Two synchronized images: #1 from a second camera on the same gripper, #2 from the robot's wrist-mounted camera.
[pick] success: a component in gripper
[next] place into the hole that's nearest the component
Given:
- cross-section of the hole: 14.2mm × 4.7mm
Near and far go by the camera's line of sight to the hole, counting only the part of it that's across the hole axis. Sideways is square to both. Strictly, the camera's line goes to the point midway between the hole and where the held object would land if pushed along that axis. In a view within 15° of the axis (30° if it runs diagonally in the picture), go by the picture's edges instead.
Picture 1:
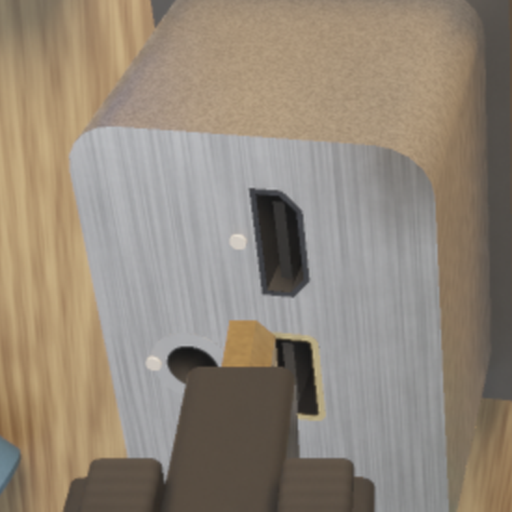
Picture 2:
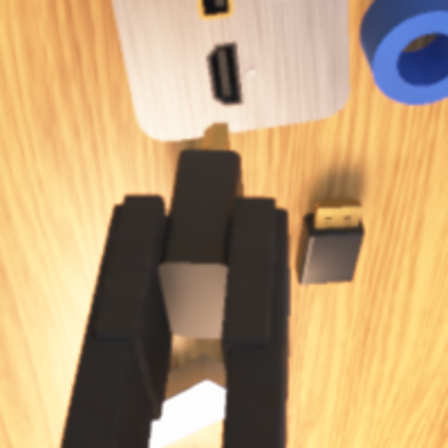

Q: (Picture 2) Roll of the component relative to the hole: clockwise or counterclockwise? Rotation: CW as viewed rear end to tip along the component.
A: Clockwise

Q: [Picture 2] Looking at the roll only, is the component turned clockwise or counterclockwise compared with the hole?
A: Clockwise

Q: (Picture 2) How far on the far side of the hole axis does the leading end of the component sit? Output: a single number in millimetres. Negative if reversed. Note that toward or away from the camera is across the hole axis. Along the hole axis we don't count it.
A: 0.1

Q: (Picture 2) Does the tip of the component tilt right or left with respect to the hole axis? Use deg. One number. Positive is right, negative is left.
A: 11

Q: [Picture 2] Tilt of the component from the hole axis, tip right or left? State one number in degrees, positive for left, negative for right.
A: -11

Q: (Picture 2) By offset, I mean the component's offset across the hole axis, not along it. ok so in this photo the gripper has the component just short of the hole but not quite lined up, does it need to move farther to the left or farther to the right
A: farther to the right

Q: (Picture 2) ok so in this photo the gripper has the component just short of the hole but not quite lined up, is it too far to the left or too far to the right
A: too far to the left
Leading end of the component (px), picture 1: (256,369)
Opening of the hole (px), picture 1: (280,244)
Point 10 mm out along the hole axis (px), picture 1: (256,299)
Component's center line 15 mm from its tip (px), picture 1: (240,480)
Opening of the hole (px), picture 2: (224,75)
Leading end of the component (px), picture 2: (218,151)
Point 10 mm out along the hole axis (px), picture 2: (229,108)
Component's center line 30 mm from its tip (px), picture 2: (201,285)
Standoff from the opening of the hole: 20.9 mm
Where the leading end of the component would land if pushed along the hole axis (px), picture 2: (208,78)
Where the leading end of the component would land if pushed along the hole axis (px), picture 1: (307,246)
